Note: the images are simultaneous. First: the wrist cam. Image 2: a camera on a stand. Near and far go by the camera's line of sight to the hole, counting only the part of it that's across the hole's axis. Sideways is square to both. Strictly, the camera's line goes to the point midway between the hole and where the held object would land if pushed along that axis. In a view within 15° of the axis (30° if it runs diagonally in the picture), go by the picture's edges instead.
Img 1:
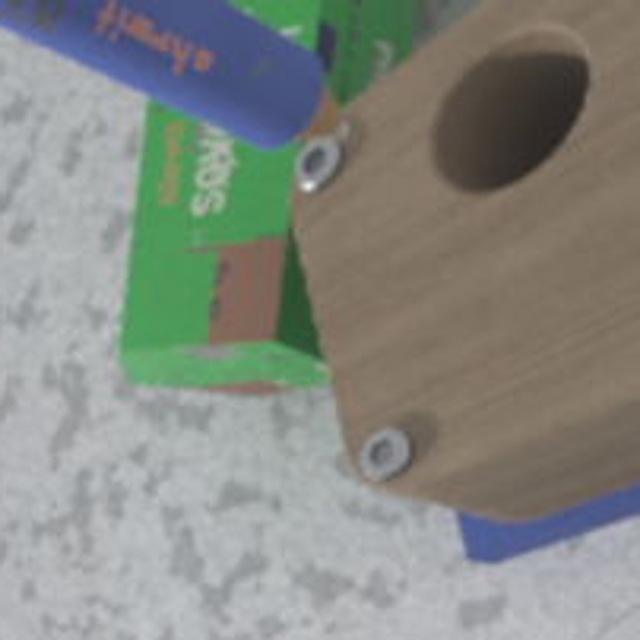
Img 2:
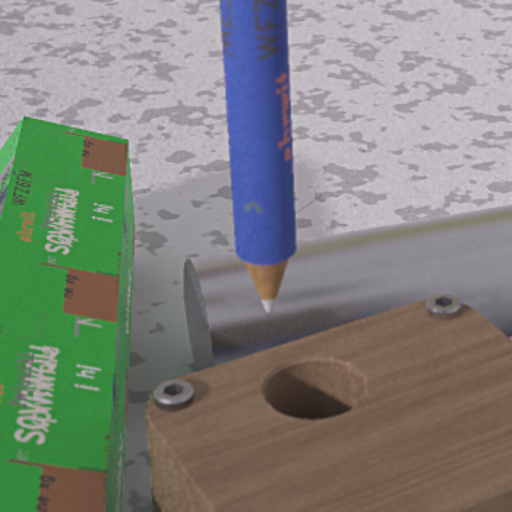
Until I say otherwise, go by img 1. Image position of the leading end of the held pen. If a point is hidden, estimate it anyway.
x=345, y=132
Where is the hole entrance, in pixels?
x=506, y=111
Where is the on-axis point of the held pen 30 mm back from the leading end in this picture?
x=161, y=36
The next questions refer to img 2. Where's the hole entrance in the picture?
x=315, y=386
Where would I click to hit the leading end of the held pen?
x=269, y=310
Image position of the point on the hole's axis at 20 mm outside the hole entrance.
x=313, y=281
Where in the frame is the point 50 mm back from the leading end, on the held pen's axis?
x=253, y=7
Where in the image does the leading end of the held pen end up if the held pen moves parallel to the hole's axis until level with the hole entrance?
x=272, y=414
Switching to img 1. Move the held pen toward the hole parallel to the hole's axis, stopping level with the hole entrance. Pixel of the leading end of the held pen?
x=431, y=188
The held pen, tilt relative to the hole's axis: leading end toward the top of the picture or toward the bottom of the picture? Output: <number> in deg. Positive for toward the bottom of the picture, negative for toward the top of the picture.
-3
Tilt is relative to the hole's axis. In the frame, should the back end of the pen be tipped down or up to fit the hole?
up
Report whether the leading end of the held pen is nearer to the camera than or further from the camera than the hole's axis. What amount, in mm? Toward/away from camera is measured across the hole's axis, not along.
Further, 1.4 mm
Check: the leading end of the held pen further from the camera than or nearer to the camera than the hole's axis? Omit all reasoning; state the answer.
Further
